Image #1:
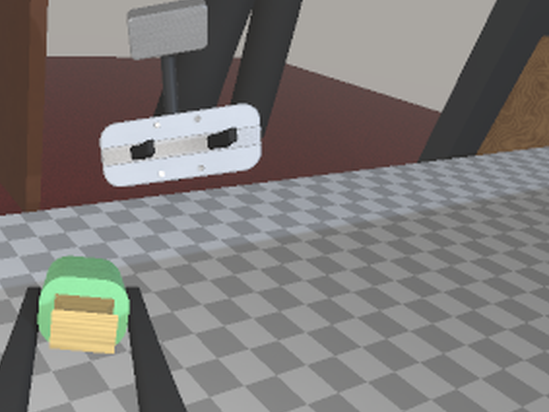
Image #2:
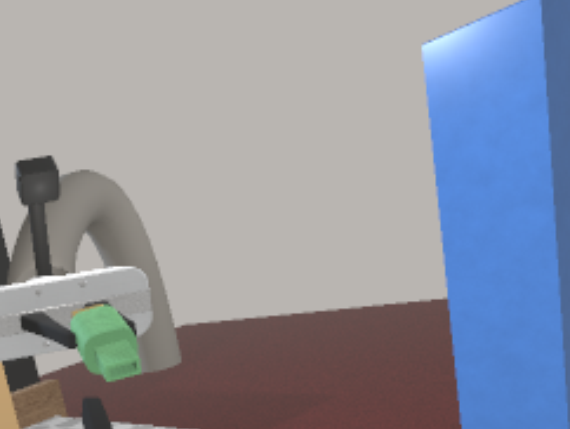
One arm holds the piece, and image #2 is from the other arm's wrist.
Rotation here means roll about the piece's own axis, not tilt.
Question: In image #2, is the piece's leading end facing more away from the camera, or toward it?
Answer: Toward
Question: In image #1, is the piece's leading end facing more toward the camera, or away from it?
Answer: Away
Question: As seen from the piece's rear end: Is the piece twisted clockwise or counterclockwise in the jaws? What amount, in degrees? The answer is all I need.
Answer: Clockwise, 5°
